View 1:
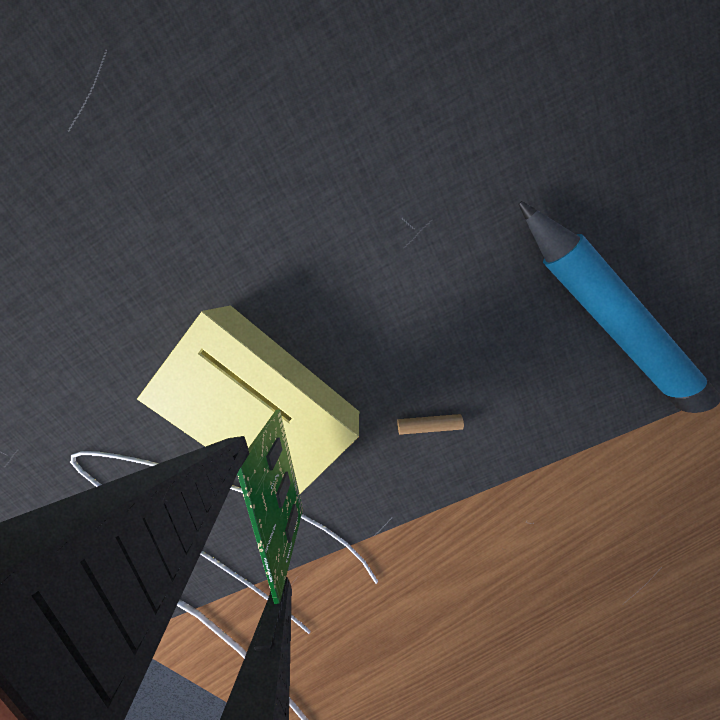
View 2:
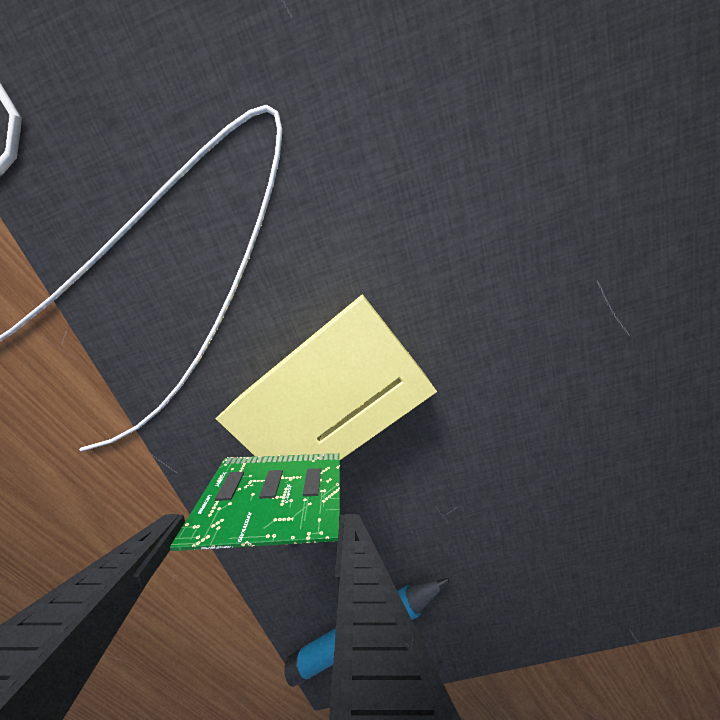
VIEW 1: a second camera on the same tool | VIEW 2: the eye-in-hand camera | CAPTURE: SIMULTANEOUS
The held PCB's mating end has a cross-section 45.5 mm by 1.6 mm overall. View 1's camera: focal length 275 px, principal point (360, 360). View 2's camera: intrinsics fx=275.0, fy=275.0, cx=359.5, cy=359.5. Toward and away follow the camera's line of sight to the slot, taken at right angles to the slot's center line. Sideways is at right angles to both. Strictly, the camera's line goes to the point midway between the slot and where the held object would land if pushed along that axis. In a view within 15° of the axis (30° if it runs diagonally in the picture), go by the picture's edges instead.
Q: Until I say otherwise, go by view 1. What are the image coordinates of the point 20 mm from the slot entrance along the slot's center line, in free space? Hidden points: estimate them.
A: (225, 408)
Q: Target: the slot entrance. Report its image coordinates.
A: (247, 387)
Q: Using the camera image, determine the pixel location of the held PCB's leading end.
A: (290, 461)
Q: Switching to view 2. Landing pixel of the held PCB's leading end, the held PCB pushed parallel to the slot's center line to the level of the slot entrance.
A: (290, 440)
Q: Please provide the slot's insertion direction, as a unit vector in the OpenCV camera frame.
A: [0.00, -0.28, 0.96]
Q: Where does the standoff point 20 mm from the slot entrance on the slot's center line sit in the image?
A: (357, 437)
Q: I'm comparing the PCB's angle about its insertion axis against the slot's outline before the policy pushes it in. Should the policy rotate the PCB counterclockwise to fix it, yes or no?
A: Yes.
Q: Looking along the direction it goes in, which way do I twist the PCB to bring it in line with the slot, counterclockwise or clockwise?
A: Twist it 39° counterclockwise.
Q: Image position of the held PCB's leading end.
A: (283, 456)
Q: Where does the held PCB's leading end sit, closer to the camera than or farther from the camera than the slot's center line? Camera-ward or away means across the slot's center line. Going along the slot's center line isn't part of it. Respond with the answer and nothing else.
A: farther
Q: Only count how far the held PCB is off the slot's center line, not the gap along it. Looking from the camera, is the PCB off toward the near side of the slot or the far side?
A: Far side
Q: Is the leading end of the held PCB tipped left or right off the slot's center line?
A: left
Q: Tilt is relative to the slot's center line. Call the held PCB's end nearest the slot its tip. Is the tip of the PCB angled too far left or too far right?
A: Too far left
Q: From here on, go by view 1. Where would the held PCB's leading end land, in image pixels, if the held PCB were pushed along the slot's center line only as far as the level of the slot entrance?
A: (296, 444)
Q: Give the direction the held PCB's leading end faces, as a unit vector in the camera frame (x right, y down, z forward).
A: [-0.02, -0.21, 0.98]
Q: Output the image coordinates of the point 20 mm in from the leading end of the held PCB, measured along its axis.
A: (276, 495)
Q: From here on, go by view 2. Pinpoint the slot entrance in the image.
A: (357, 411)
